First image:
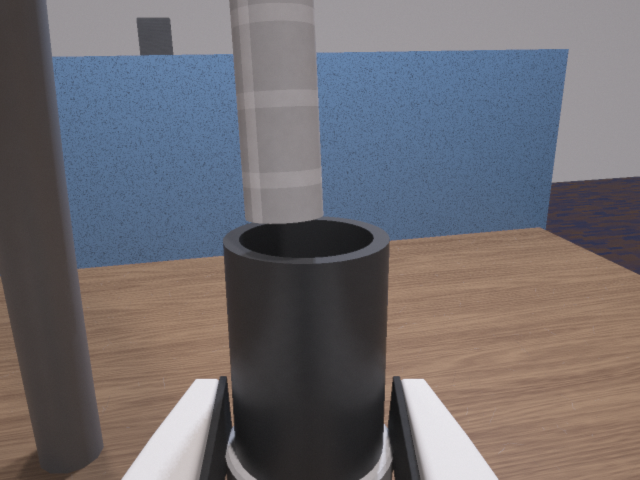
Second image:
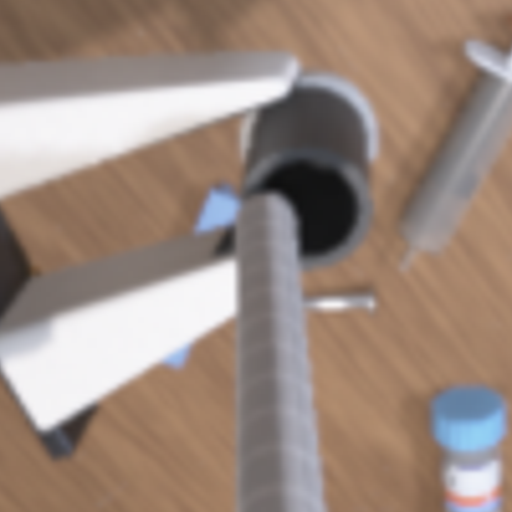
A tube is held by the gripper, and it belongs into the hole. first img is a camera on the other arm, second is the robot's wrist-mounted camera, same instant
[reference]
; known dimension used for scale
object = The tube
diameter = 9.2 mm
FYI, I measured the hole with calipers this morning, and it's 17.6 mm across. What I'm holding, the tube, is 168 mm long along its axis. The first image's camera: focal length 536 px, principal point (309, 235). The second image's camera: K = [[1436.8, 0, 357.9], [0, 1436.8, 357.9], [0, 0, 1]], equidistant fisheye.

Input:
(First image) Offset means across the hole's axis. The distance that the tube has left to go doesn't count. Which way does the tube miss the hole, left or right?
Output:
left

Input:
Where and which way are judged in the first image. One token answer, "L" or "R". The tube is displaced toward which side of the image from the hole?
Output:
L

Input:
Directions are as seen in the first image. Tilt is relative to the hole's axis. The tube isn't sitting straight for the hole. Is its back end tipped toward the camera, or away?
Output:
Away

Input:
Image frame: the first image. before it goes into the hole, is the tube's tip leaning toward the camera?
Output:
yes

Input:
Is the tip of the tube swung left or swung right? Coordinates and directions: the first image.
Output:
It's swung right.

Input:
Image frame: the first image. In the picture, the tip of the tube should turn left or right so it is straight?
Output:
left

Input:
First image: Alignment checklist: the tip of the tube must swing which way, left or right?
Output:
left

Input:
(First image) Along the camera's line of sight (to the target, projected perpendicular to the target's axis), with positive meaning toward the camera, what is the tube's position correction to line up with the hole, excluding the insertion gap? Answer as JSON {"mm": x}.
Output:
{"mm": -6}

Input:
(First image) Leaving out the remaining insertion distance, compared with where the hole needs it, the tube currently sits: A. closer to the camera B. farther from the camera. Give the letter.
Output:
A

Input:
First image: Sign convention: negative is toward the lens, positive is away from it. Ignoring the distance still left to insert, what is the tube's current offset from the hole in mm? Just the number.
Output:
-6
